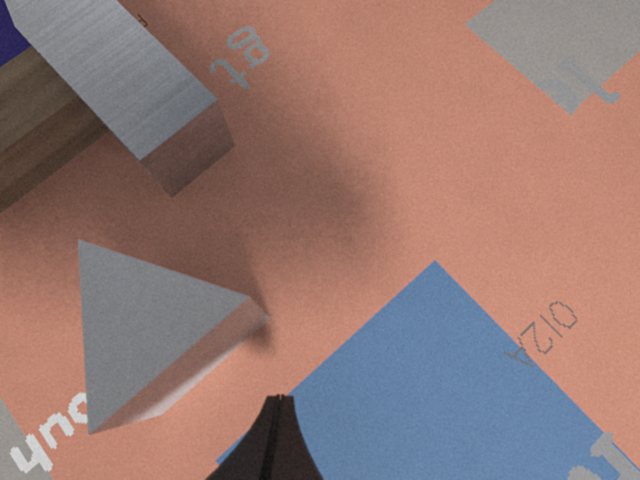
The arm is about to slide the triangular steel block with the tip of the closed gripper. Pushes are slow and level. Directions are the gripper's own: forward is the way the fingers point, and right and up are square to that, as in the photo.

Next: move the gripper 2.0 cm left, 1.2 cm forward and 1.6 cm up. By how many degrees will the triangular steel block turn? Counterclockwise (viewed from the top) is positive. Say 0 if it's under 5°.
19

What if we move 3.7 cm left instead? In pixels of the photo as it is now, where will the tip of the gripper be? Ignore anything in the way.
[136, 402]

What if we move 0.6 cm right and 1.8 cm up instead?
[302, 341]

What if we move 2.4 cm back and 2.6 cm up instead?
[266, 376]
